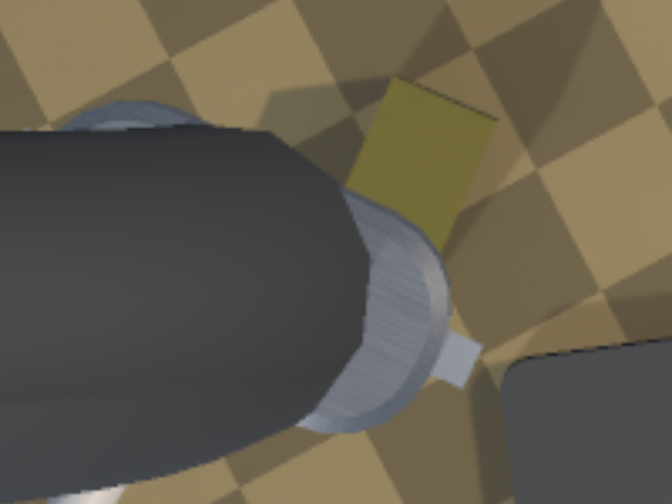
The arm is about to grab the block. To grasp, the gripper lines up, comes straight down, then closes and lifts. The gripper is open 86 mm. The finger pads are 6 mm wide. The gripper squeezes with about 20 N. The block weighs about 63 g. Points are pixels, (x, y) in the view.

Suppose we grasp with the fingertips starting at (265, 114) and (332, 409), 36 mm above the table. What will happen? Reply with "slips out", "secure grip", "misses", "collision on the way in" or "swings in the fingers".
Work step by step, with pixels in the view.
Way in: clear.
Between the pads: nothing. They close 1 mm to the side of it.
Answer: misses
